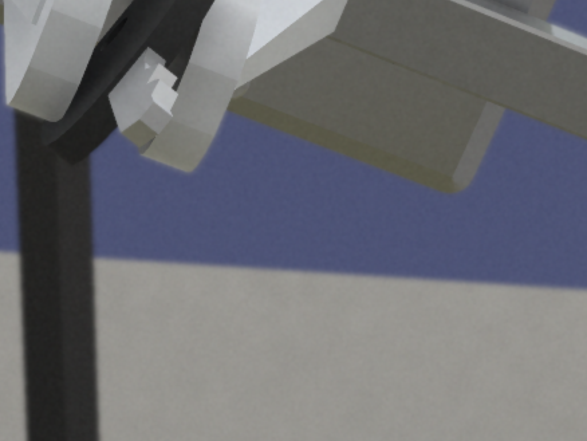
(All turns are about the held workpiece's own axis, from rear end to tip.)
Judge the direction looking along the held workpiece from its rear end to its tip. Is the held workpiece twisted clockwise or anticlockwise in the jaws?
Anticlockwise
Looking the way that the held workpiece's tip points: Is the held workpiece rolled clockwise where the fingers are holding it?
No
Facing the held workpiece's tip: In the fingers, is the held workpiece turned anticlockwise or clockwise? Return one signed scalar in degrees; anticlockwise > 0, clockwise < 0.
-18.0
